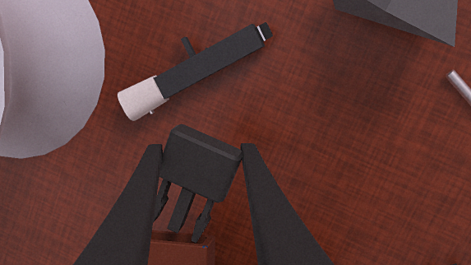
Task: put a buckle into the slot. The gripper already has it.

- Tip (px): [175, 227]
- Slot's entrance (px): [175, 237]
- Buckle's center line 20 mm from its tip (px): [193, 178]
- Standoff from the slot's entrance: 3.8 mm
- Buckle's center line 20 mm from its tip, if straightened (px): [175, 171]
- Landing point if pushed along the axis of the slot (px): [175, 237]
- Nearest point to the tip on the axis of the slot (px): [175, 227]
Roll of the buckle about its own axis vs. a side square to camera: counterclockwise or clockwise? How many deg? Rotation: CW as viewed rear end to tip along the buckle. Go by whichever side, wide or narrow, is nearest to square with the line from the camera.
Clockwise, 8.2°
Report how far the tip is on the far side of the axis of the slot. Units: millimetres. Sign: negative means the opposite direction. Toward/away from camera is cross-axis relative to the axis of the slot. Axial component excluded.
-0.1
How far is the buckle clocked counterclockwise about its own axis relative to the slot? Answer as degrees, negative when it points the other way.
0.2
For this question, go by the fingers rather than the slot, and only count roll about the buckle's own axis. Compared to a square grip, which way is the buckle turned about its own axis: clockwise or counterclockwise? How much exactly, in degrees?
Clockwise, 16.5°
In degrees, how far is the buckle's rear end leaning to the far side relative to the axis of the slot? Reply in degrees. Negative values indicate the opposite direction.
-12.4
